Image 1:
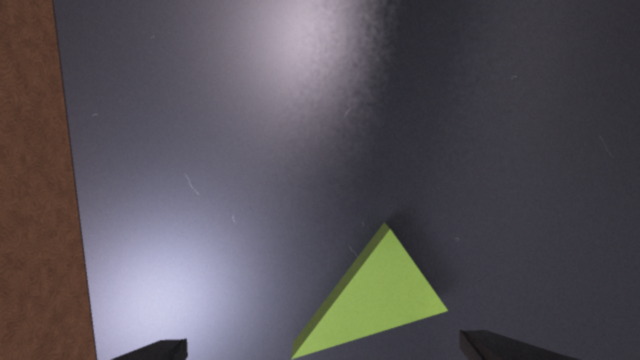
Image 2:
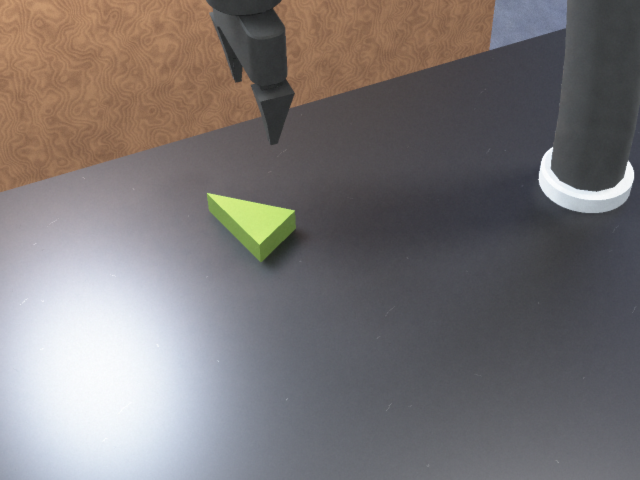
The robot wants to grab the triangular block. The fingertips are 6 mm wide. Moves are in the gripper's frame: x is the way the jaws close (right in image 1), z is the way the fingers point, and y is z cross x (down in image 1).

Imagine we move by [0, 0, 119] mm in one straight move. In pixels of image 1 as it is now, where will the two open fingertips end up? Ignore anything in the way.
[243, 262] and [398, 258]

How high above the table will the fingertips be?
2 mm

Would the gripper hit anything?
Yes.

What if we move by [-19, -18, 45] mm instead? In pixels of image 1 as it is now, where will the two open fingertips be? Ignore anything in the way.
[169, 264] and [381, 257]

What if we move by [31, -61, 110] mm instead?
[292, 158] and [455, 153]
